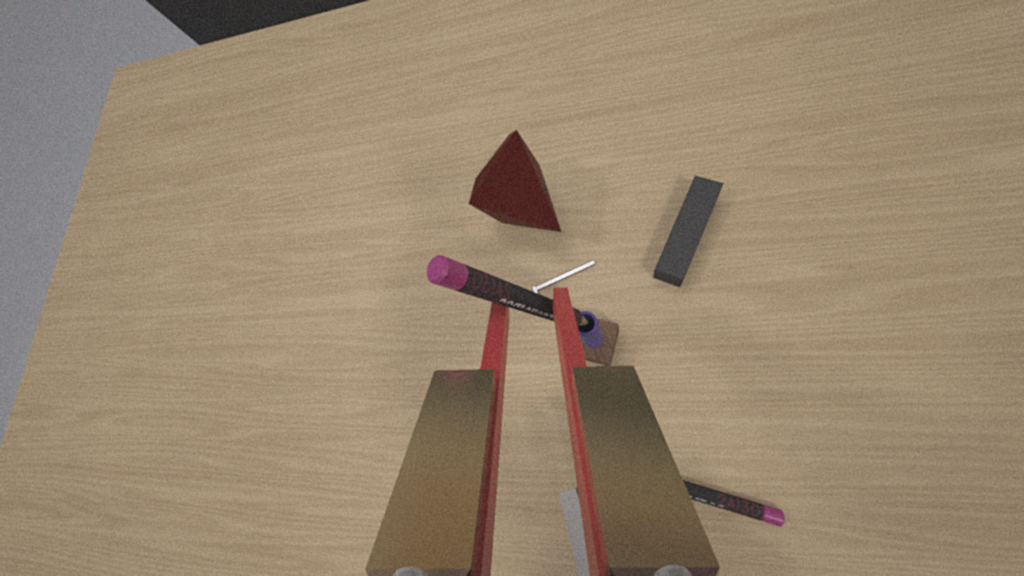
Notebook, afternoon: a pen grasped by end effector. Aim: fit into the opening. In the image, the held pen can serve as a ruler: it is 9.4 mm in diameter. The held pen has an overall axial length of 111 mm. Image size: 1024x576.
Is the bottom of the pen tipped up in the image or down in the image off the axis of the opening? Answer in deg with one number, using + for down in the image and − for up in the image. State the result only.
0
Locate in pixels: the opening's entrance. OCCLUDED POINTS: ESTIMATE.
[584, 323]
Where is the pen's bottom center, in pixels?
[587, 322]
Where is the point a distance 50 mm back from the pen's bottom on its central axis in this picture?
[537, 305]
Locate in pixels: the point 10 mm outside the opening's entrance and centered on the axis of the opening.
[583, 319]
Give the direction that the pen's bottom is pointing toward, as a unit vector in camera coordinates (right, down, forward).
[0.56, 0.22, 0.80]
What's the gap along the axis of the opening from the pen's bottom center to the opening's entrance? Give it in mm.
Can't tell exactly when looking along the axis: roughly 0 to 7 mm. A look from the side would settle it.
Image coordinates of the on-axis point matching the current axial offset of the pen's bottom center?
[584, 322]
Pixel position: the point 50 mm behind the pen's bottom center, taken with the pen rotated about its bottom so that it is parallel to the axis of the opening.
[576, 301]
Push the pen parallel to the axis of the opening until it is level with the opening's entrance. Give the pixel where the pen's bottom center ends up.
[587, 323]
